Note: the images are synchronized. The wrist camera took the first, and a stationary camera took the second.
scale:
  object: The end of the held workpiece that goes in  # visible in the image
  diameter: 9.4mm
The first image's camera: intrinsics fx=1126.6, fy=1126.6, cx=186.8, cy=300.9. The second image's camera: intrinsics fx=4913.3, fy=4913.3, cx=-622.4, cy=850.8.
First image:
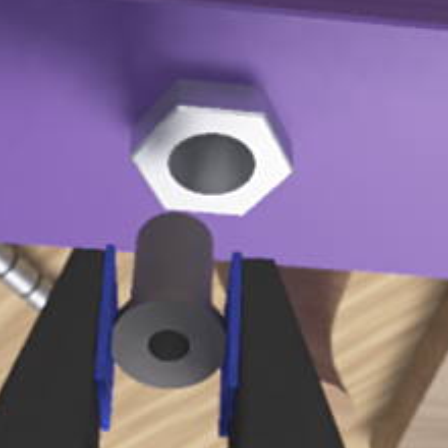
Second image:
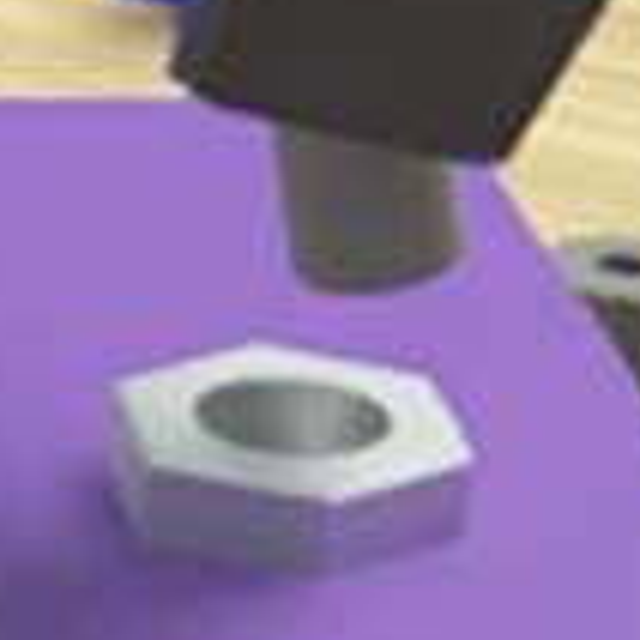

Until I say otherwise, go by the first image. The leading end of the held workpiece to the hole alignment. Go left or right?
Right
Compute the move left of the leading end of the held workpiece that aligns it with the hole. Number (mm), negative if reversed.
-4
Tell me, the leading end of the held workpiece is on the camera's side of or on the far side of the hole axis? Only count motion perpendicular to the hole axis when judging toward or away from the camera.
Far side
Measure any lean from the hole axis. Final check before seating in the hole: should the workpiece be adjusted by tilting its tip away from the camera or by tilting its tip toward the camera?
It should be adjusted by tilting its tip 14° toward the camera.
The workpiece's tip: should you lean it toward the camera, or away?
toward
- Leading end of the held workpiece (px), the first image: [174, 244]
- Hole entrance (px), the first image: [211, 165]
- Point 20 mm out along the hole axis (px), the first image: [211, 289]
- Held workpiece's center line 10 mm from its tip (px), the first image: [171, 295]
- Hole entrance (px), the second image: [292, 416]
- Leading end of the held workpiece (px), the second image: [378, 255]
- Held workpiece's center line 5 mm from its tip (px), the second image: [367, 171]
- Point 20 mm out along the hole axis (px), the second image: [328, 74]
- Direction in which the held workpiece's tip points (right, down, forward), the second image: [0.22, 0.83, 0.51]
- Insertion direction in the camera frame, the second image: [-0.01, 0.87, 0.48]
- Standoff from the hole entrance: 11 mm
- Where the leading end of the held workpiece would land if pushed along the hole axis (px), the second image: [356, 446]
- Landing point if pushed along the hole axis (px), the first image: [177, 177]
